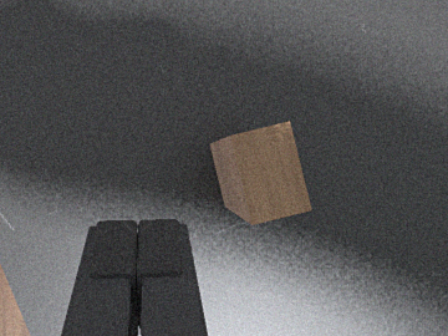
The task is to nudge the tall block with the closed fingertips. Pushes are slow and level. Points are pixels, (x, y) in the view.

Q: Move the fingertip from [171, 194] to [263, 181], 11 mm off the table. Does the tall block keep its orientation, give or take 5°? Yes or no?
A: No

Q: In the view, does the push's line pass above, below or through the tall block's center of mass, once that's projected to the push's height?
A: Below it

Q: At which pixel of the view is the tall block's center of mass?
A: [251, 171]
